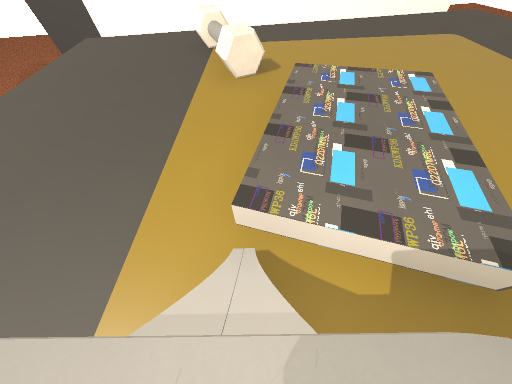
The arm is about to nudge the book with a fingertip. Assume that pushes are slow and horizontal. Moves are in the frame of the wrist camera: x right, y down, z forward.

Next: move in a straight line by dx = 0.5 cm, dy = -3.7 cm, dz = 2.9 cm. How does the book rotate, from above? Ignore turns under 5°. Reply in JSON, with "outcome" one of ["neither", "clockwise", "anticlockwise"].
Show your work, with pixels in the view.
The push goes from (244, 256) to (254, 190).
In the view, it goes mostly up.
The center of mass is at (356, 131). Projected to the push's height, it's at (353, 136).
The push's line passes left of the center of mass.
Pushing up, left of the center of mass, turns it clockwise.
Answer: {"outcome": "clockwise"}
